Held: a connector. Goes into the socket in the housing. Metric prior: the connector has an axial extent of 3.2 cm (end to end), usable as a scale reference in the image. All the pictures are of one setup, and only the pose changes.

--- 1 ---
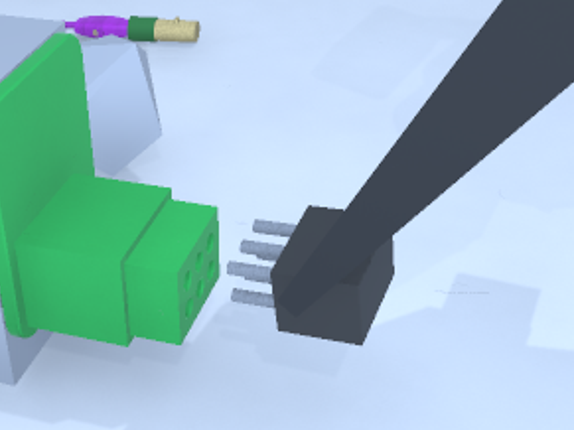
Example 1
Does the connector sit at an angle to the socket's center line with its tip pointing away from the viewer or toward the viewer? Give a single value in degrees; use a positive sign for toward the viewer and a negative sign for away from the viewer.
-7
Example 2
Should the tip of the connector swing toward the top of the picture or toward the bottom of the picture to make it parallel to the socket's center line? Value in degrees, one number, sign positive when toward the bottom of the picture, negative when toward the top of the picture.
-1
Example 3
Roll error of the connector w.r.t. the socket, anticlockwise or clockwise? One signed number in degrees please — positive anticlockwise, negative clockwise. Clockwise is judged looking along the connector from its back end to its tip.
5
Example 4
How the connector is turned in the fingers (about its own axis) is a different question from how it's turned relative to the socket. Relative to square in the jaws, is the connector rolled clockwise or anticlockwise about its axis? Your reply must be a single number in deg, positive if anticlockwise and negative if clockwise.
21
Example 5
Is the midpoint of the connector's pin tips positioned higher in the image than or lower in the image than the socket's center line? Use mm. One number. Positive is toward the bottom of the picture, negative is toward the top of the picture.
-5.3
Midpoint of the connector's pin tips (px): (244, 260)
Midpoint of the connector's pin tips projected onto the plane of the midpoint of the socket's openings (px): (198, 252)

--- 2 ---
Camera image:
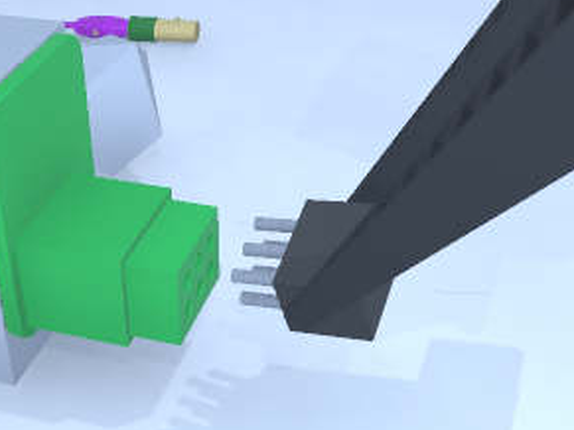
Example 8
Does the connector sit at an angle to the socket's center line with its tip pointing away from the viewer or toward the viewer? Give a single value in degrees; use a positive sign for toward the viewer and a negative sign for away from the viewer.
-10
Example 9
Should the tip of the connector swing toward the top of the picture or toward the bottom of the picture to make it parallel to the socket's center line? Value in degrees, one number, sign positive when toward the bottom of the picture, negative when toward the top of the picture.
-4
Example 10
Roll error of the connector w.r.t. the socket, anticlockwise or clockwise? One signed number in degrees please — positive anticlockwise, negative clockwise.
16
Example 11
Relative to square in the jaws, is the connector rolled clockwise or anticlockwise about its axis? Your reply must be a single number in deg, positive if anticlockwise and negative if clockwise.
17
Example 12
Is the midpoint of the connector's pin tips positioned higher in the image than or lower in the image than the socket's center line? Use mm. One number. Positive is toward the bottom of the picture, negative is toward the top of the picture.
-5.4
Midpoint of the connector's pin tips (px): (249, 260)
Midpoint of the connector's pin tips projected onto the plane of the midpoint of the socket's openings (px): (199, 251)

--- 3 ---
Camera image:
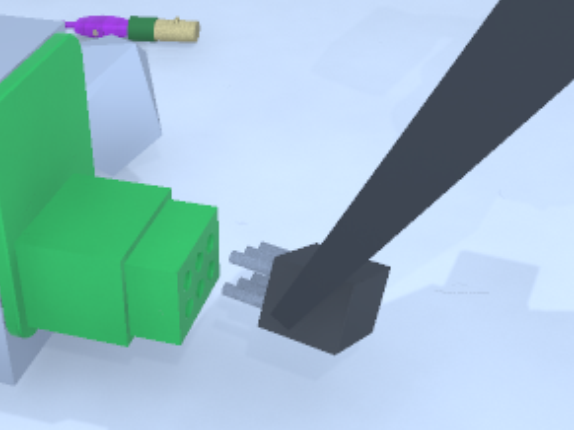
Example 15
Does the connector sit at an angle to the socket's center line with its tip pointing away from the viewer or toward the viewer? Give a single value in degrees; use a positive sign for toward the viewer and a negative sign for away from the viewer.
-8
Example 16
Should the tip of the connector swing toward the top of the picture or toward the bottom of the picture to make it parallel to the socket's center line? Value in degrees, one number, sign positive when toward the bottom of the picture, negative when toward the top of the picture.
9
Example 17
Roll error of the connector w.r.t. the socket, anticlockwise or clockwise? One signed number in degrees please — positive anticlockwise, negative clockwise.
-23
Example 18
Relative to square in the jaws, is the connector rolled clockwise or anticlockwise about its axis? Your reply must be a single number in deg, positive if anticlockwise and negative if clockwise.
-4
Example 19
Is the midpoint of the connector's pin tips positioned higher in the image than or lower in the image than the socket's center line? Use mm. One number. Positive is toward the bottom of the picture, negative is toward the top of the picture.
-3.6
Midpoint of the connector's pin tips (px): (243, 267)
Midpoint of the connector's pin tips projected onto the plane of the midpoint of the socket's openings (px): (208, 261)
